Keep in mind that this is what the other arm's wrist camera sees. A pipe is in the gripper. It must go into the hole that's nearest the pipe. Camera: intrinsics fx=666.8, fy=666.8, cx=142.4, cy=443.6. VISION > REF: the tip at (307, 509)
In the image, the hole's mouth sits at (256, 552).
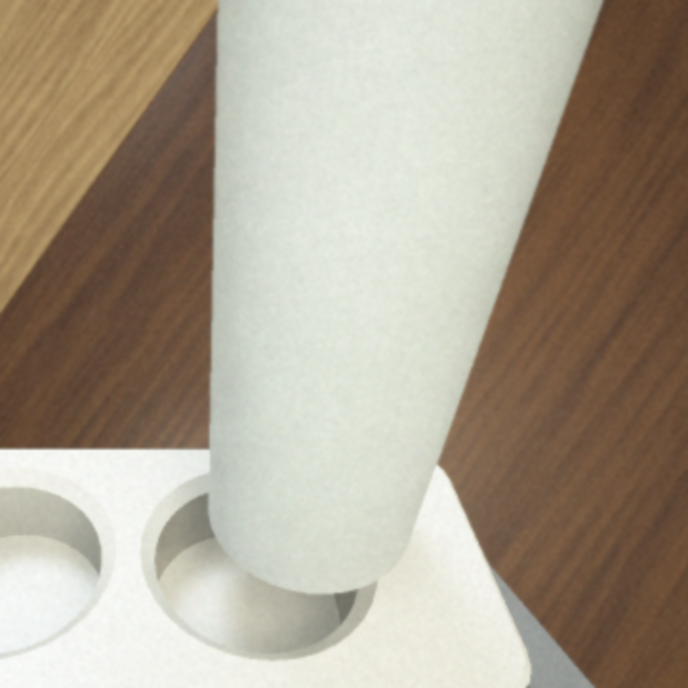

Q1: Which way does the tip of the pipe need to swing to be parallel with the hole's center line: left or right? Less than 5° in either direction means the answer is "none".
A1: none
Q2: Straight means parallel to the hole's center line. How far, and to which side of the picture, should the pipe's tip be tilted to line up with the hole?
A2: 3° to the left
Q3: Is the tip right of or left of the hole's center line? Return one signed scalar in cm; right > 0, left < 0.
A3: 0.52
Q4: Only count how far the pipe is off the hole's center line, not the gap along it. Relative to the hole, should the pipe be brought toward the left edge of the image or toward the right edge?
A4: It should be brought toward the left edge.
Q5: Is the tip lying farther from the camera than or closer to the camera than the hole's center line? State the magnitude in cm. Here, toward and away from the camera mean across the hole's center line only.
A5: 0.77 cm farther
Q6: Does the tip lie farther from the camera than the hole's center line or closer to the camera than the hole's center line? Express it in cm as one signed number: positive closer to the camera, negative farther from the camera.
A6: -0.77
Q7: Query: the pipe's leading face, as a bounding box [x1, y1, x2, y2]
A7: [208, 441, 409, 593]
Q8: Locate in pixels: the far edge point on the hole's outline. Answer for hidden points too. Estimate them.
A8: (275, 481)
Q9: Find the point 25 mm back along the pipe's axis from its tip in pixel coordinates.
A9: (332, 365)
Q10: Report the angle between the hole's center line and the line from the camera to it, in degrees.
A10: 38
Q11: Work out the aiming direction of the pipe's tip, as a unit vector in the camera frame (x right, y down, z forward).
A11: [0.06, 0.72, 0.69]
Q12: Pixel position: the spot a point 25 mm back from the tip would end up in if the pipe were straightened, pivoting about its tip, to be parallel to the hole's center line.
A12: (344, 365)
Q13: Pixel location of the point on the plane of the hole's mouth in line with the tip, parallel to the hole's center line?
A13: (304, 519)
